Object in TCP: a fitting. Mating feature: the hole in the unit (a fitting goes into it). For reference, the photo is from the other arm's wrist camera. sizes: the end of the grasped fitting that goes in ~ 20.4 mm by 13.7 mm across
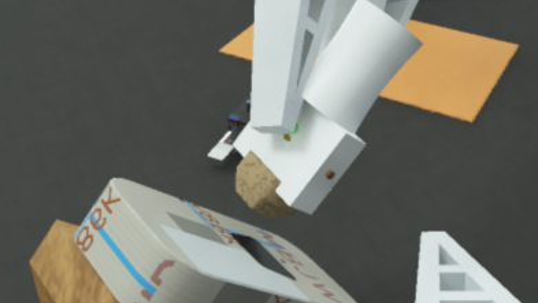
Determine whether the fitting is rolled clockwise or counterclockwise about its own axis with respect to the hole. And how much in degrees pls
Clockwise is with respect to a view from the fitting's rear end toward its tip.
0 degrees
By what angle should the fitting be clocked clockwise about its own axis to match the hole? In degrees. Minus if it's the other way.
0
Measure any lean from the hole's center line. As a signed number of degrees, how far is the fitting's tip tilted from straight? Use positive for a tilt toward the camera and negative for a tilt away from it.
-4°
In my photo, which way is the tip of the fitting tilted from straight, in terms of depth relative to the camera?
Away from the camera
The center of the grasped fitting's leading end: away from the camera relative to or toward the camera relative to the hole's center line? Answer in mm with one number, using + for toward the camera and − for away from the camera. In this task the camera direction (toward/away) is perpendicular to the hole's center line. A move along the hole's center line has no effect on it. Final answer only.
-7.3
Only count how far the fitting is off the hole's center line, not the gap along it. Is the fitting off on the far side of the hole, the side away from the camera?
Yes
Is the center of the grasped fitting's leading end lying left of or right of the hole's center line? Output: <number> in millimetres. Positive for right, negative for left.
-10.0
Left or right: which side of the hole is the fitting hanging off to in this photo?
left
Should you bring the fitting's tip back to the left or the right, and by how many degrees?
The right, 3°
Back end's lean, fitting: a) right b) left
a
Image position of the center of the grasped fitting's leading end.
(252, 202)
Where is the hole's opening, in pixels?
(260, 254)
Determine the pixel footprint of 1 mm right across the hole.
3.6
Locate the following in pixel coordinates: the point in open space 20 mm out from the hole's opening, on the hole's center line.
(301, 194)
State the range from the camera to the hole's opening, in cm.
20.4 cm
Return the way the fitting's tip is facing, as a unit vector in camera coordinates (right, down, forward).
[-0.59, 0.79, 0.18]
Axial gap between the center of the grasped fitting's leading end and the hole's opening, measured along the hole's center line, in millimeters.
9.3 mm
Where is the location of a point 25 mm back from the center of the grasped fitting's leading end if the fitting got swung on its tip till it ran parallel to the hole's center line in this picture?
(301, 130)
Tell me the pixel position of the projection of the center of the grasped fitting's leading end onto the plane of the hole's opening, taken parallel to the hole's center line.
(234, 229)
